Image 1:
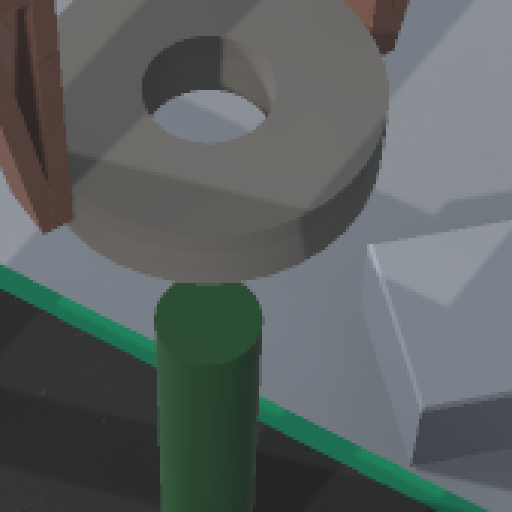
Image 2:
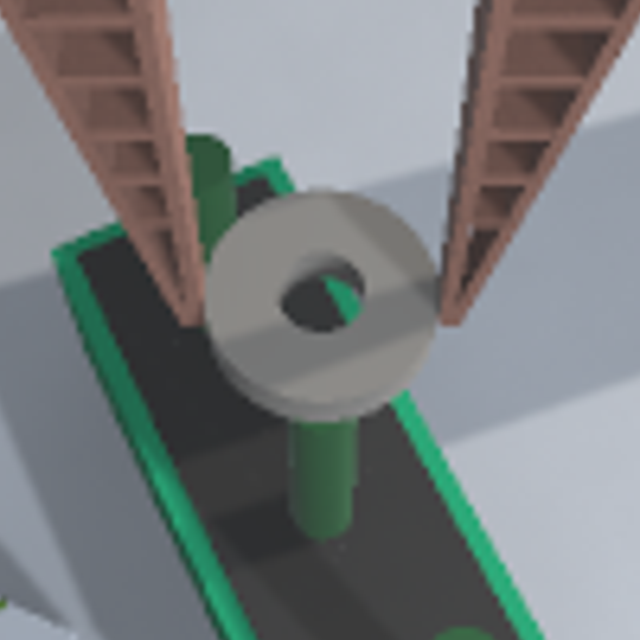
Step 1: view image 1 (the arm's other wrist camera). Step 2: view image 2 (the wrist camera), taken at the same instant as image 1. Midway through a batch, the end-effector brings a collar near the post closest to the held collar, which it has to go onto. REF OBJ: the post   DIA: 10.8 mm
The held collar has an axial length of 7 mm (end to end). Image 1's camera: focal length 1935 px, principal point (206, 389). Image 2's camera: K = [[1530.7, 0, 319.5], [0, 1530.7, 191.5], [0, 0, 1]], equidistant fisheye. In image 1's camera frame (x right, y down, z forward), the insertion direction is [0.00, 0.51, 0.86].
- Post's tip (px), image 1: (208, 318)
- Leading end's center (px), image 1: (208, 141)
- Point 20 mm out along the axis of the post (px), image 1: (209, 199)
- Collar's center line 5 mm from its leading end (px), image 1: (208, 104)
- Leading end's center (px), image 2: (321, 316)
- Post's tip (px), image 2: (321, 396)
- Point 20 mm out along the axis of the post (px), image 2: (321, 341)
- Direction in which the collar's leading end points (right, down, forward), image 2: [0.00, 0.49, 0.87]
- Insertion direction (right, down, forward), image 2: [0.00, 0.49, 0.87]
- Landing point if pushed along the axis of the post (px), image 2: (322, 397)
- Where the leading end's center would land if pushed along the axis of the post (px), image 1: (207, 318)

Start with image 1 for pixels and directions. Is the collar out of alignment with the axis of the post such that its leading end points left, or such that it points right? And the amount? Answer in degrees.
0°

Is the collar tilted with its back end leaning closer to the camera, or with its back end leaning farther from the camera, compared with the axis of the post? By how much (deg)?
0°

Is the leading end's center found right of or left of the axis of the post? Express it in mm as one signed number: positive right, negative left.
-0.1
